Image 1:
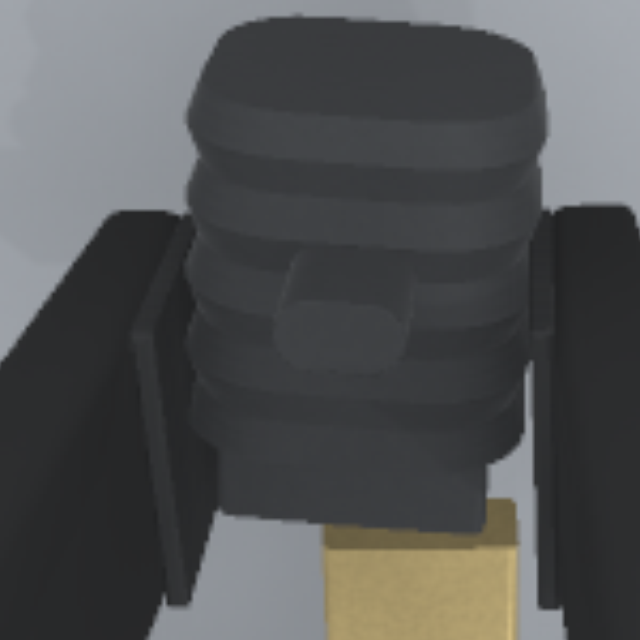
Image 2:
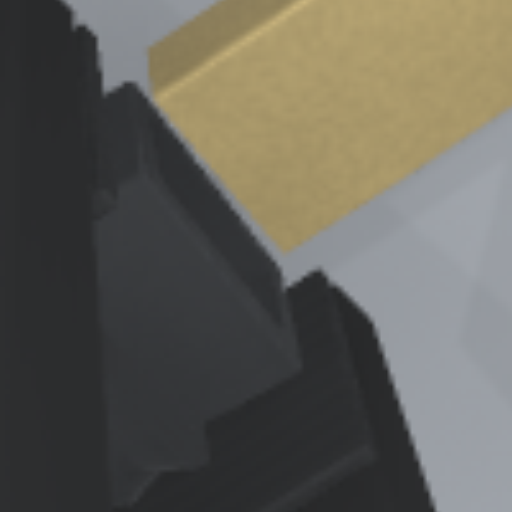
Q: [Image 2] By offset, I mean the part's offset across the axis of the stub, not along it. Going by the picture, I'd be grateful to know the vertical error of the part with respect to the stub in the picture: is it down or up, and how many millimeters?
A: Down, 4.1 mm
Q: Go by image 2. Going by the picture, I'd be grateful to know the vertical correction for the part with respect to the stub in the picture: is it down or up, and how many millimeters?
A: Up, 4.1 mm
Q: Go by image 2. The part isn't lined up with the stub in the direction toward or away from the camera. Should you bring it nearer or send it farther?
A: Nearer
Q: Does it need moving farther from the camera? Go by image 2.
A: No.
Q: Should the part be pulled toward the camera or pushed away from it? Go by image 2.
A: pulled
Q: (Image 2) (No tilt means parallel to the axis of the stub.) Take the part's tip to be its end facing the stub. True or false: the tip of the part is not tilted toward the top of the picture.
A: True
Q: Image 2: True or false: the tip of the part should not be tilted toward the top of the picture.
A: False
